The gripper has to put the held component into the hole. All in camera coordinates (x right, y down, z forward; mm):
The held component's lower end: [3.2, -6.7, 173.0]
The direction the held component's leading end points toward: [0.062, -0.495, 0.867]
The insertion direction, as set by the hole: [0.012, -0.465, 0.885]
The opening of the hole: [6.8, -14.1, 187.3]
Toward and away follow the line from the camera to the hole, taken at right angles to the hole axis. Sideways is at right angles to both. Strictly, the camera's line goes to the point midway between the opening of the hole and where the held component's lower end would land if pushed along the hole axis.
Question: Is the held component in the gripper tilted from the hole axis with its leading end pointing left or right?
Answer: Right
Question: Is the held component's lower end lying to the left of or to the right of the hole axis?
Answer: Left
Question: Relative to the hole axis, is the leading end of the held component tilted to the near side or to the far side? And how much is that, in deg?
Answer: 2° to the near side
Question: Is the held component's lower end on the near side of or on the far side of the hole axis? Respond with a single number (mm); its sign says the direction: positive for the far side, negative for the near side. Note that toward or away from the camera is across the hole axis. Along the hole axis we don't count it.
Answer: -0.2
